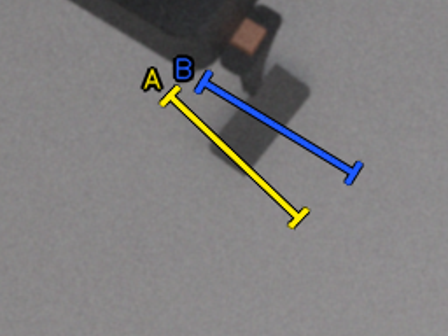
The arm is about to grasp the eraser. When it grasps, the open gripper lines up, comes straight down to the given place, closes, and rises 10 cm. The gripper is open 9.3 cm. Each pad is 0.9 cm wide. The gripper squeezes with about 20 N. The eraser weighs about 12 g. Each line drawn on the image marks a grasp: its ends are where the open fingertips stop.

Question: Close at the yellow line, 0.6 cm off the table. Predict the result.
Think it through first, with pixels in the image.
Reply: Open fingertips: [170, 95] and [298, 217]
Way in: clear.
The fingers overlap it by 0.6 cm from their tips.
Width at the pads: 2.2 cm
Once gripped, the pads press on it head-on.
Weight: about 12 g
Center of mass: [260, 119], 2.4 cm horizontally from the middle of where it's gripped
The pads can hold that.
Answer: It's held firmly, and lifts cleanly.
